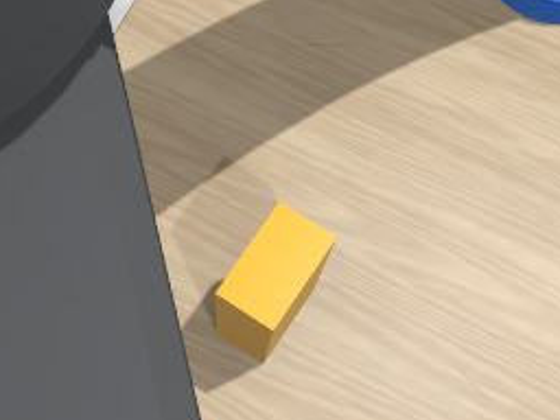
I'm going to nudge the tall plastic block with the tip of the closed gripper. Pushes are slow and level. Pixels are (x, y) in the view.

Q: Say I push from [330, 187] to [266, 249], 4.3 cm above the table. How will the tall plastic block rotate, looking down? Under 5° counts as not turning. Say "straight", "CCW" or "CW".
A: CCW
